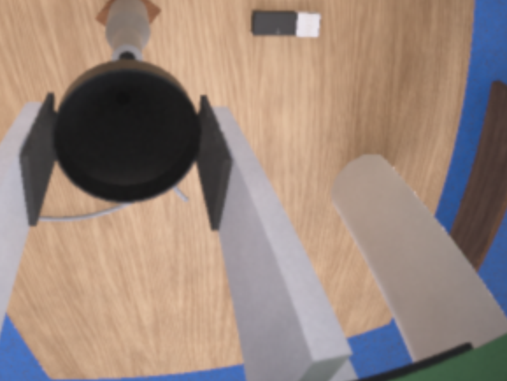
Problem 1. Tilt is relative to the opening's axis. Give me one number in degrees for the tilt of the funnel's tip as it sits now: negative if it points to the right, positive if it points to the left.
+2°
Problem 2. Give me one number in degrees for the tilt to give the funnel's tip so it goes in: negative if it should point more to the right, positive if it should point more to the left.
-2°
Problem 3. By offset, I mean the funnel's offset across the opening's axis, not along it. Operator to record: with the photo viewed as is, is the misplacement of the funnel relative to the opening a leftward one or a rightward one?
Leftward
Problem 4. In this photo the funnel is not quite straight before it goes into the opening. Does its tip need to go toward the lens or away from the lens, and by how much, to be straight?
Toward the lens, 4°
